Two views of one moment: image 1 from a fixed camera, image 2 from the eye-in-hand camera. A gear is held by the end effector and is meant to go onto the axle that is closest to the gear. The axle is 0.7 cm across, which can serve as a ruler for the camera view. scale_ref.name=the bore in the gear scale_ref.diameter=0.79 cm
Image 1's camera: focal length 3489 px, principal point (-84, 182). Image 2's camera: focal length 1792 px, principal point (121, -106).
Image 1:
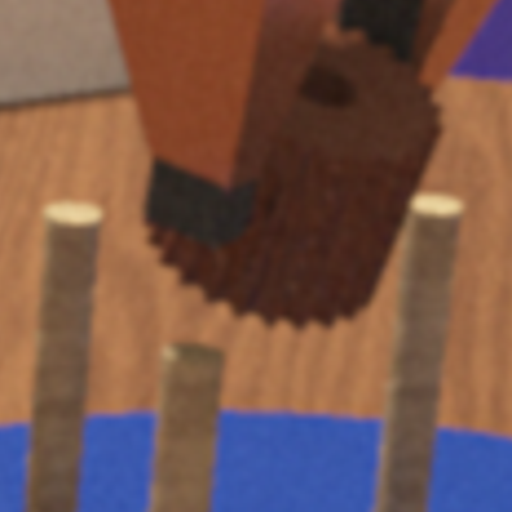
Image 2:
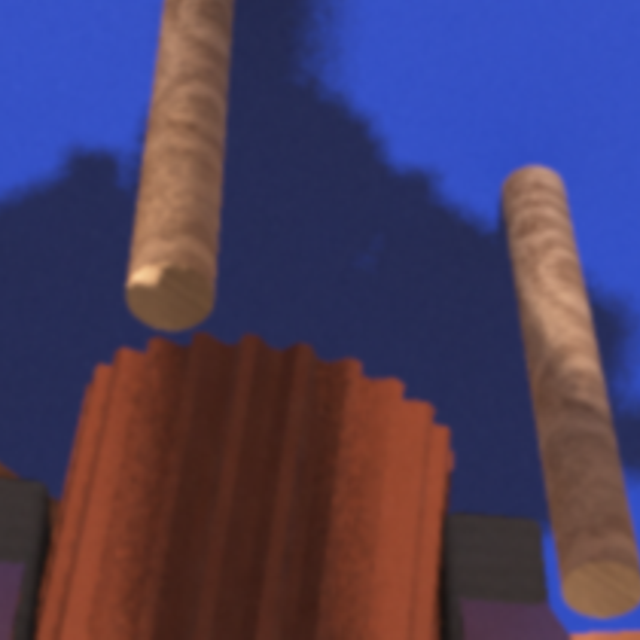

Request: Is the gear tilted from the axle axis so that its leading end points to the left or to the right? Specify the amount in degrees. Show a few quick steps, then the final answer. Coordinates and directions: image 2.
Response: Leading end at (266, 426)
10 mm back along its center line: (247, 556)
If it were straight, that would be at (264, 531)
The difference has a component of 14.7 px to the left
At about 14.2 px/mm, that's 14.7 / 14.2 = 1.0 mm
Its rear end leans asin(1.0 / 10) = 6° that way, so its leading end points to the right
Answer: 6° right
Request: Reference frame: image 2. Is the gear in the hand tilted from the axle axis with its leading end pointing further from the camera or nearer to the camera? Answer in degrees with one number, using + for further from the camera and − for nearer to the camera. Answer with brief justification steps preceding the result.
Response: Leading end at (266, 426)
10 mm back along its center line: (247, 556)
If it were straight, that would be at (264, 531)
The difference has a component of 33.0 px further from the camera
At about 9.92 px/mm, that's 33.0 / 9.92 = 3.3 mm
Its rear end leans asin(3.3 / 10) = 19° that way, so its leading end points nearer to the camera
Answer: -19
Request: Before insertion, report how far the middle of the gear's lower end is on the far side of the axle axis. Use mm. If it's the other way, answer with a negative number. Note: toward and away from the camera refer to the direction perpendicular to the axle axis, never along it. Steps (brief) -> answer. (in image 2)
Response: Image 2: leading end at (266, 426), axle at (170, 296)
Image 1: leading end at (260, 252), axle at (193, 353)
Let g be the gap along the axis, d the offset away from image 2's camera, and s the offset to the right in image 2
s ≈ 8.1 mm
In image 2 it looks 8.6 mm out along the axis: 0.66 g + 0.75 d - 0.03 s = 8.6
In image 1 it looks 11.9 mm out along the axis: 0.94 g - 0.19 d + 0.29 s = 11.9
Solving: g = 10.6 mm, d = 2.4 mm
Answer: 2.4
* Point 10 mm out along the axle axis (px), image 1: (201, 268)
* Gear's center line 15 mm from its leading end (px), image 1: (301, 145)
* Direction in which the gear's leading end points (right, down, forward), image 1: [-0.25, 0.79, 0.56]
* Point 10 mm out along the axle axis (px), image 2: (161, 387)
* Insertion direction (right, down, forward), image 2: [0.09, -0.48, 0.87]
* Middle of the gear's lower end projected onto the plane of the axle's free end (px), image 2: (269, 327)
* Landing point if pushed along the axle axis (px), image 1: (251, 341)
